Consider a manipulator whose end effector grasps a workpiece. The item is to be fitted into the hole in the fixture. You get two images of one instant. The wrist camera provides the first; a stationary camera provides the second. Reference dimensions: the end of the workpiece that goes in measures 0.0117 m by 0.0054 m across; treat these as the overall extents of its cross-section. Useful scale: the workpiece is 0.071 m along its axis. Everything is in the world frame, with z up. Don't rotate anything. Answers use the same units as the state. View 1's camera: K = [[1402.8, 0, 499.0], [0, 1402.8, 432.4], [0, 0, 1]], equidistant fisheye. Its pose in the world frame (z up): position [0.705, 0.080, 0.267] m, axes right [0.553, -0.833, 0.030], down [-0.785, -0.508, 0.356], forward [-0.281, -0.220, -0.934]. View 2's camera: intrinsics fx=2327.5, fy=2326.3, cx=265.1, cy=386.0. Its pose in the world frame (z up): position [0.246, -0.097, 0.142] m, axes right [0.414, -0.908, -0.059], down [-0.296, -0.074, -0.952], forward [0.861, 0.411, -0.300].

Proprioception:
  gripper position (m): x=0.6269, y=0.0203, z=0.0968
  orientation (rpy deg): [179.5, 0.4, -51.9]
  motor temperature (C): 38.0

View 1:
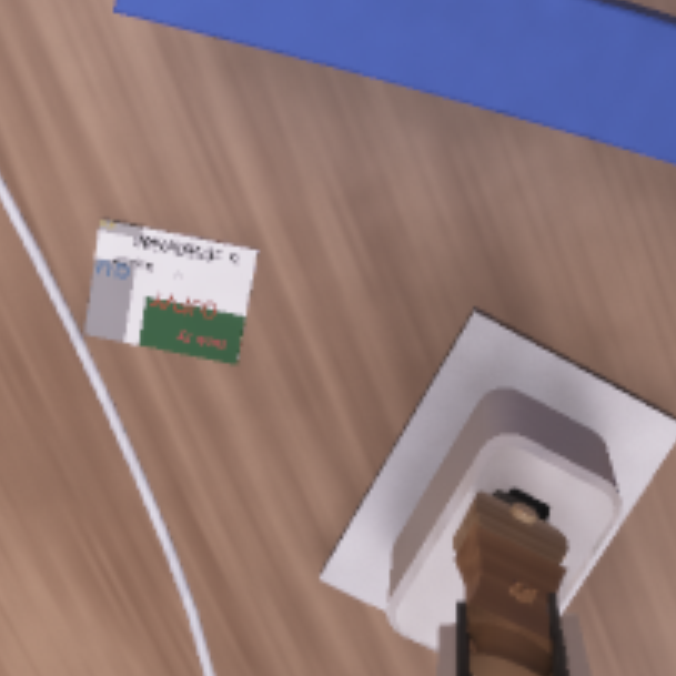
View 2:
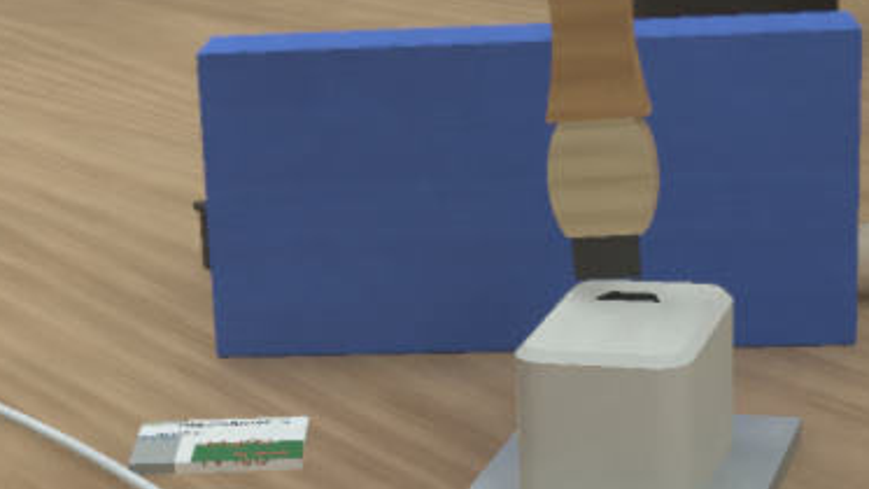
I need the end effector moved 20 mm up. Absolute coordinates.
x=0.6269, y=0.0203, z=0.1168
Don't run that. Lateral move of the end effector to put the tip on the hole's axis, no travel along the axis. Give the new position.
x=0.6272, y=0.0172, z=0.0968
